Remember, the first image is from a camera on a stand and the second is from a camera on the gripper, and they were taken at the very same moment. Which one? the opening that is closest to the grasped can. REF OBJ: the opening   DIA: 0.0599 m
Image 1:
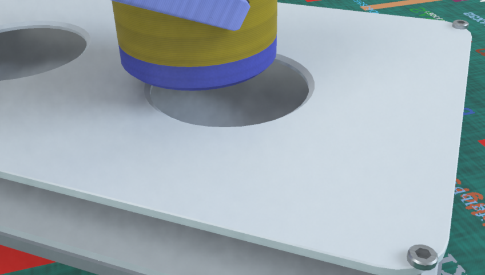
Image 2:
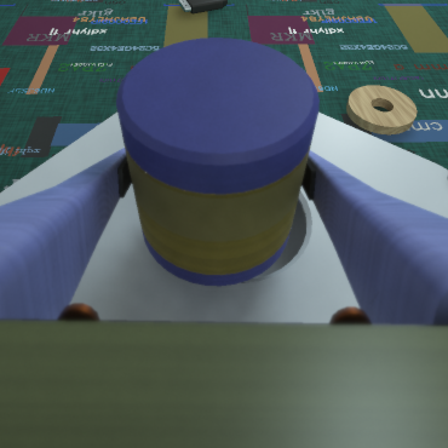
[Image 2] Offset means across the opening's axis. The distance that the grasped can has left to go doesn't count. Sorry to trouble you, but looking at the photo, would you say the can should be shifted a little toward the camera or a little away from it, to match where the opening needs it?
away
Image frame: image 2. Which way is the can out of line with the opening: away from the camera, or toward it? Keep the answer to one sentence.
It is out of line toward the camera.
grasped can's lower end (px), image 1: (199, 56)
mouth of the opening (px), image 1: (229, 82)
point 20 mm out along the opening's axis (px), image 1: (227, 32)
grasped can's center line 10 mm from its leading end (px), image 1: (197, 31)
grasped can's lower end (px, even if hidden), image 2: (216, 220)
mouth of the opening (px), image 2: (236, 214)
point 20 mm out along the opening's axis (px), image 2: (239, 183)
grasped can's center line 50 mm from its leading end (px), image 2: (217, 126)
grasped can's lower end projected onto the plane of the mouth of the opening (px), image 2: (215, 231)
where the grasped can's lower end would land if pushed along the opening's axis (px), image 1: (200, 75)
